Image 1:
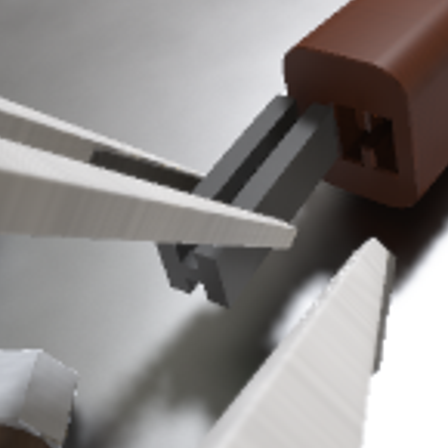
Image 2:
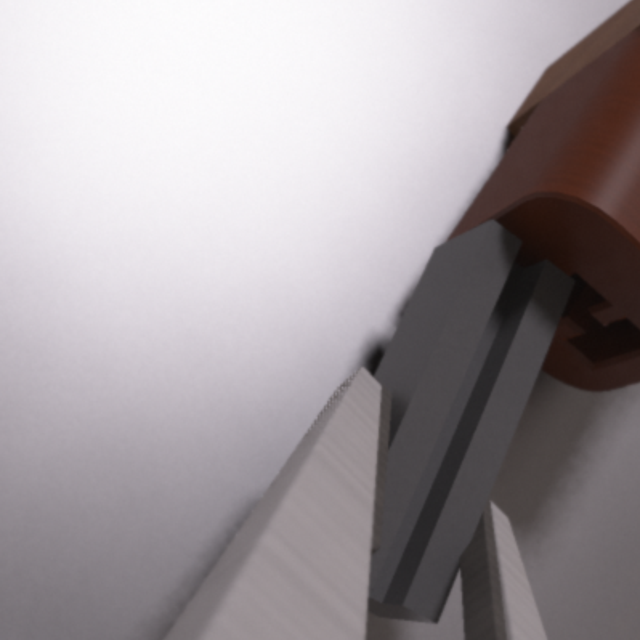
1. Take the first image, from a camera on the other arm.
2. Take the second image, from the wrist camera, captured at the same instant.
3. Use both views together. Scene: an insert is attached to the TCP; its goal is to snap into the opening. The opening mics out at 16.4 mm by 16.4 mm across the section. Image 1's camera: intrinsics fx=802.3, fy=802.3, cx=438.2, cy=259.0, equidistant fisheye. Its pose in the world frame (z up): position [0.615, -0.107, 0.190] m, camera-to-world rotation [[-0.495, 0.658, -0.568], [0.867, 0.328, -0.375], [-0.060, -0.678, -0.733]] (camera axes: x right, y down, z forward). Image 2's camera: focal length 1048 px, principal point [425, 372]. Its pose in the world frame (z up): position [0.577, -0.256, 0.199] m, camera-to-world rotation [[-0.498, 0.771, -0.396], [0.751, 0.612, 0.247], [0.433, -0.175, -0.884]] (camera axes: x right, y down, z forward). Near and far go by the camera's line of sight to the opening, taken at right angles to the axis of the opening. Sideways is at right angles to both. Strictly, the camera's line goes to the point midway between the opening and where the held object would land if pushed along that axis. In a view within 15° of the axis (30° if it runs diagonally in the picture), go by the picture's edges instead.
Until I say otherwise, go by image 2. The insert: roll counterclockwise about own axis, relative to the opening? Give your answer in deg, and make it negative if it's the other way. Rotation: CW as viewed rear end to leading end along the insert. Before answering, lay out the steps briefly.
Across its leading end, its midline runs from [462, 233] to [542, 292]
Matched to the opening, that would run from [460, 235] to [544, 291]
So it's rolled about 4° clockwise
So: -4
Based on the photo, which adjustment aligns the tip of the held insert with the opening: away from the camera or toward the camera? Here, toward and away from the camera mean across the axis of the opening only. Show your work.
Image 2: leading end at [503, 263], opening at [584, 324]
Image 1: leading end at [307, 125], opening at [363, 139]
Let g be the gap along the axis, d the offset away from image 2's camera, and s the offset to the right in image 2
s ≈ -15.0 mm
In image 2 it looks -1.9 mm out along the axis: 0.87 g + 0.5 d + 0.03 s = -1.9
In image 1 it looks -12.6 mm across the axis (right is positive): 0.85 d + 0.53 s = -12.6
Solving: g = 1.5 mm, d = -5.5 mm
So: Away
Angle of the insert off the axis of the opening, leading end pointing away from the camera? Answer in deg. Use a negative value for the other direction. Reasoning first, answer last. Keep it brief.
If it were straight, the insert would be seen about 59° from end-on
It's seen about 61° from end-on
Its rear end leans 61 - 59 = 2° away from the camera, so its leading end points toward the camera
So: -2
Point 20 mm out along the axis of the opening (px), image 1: [315, 190]
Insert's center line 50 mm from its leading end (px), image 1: [198, 265]
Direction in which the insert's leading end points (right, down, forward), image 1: [0.37, -0.69, 0.62]
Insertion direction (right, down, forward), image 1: [0.49, -0.66, 0.57]
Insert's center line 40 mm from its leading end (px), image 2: [396, 507]
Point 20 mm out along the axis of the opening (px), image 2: [523, 429]
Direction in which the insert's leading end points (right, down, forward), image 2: [0.38, -0.85, 0.37]
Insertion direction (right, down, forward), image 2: [0.50, -0.77, 0.40]
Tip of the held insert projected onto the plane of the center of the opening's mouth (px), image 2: [507, 256]
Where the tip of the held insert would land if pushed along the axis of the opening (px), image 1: [311, 122]
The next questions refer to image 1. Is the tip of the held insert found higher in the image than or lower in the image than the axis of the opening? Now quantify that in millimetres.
Higher, 12.2 mm
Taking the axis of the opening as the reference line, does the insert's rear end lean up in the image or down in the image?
Down
